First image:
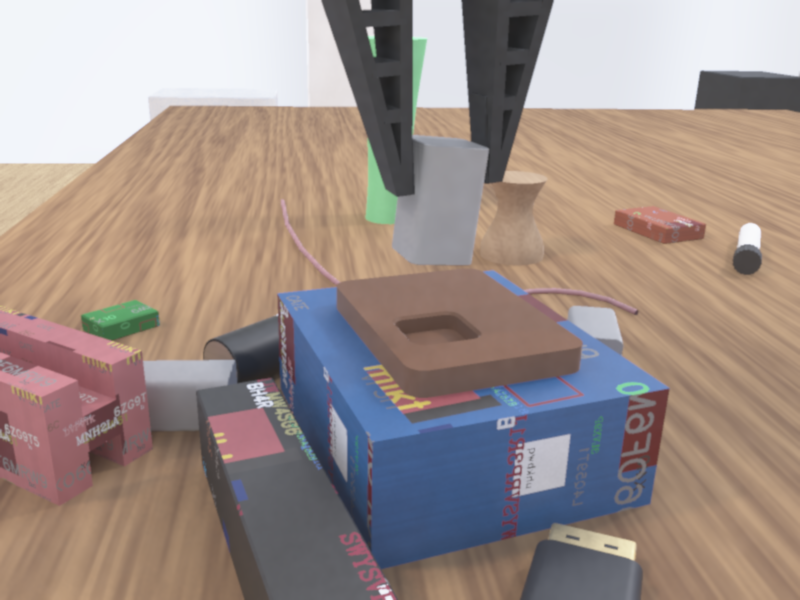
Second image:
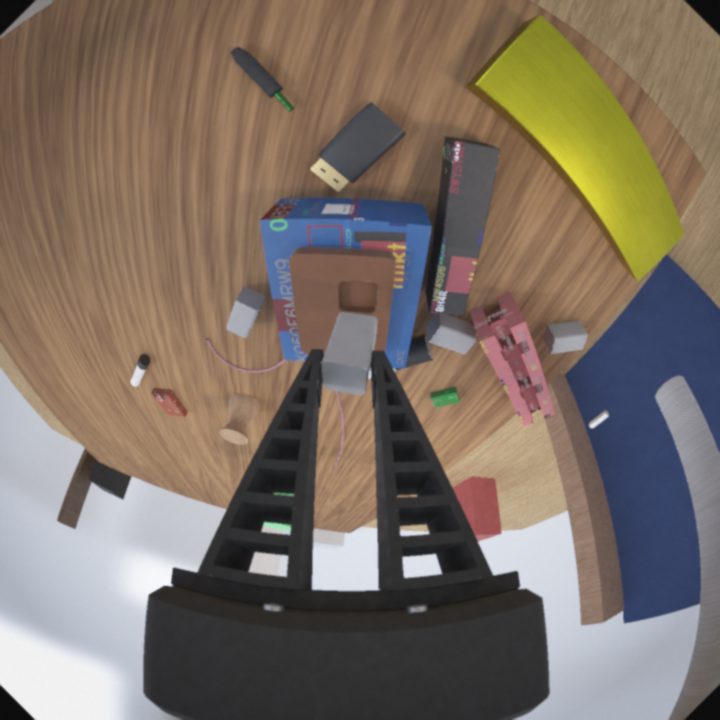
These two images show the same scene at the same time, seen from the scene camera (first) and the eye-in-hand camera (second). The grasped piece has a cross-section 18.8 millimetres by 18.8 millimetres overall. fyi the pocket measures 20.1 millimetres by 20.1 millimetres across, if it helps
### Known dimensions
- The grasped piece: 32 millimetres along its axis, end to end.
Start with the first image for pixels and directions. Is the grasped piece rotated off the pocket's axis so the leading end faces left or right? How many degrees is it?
5° left
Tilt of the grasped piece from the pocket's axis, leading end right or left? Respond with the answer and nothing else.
Left
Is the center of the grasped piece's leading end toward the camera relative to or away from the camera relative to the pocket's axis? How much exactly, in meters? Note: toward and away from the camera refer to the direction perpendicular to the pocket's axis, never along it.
0.003 m away
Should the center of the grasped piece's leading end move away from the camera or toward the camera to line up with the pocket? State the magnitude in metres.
0.003 m toward
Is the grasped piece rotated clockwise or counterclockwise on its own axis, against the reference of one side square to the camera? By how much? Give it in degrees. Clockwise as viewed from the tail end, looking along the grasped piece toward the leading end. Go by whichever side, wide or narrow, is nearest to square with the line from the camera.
25° counterclockwise
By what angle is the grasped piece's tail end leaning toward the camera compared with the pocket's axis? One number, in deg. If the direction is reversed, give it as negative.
-3
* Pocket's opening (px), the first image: [436, 327]
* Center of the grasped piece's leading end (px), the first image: [430, 255]
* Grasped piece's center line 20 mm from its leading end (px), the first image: [440, 186]
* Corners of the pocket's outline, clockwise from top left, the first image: [391, 318], [453, 311], [482, 336], [417, 345]
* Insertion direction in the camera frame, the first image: [-0.02, 0.93, 0.36]
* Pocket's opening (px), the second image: [358, 298]
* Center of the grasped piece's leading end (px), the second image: [357, 328]
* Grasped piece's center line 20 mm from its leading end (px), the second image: [349, 358]
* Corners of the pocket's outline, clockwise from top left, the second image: [339, 281], [378, 283], [376, 314], [339, 311]
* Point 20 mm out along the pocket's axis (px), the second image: [355, 321]
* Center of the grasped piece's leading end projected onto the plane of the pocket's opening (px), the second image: [360, 303]
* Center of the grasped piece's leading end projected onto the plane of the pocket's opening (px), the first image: [428, 323]
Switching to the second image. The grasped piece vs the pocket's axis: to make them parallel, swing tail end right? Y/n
Yes
